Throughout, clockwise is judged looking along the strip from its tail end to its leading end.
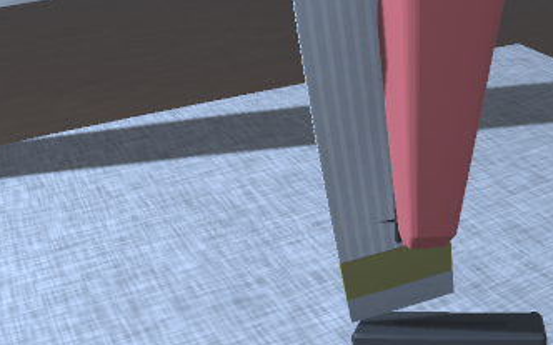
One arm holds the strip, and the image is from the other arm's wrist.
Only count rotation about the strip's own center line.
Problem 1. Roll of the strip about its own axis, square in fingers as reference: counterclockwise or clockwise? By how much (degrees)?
clockwise, 4°
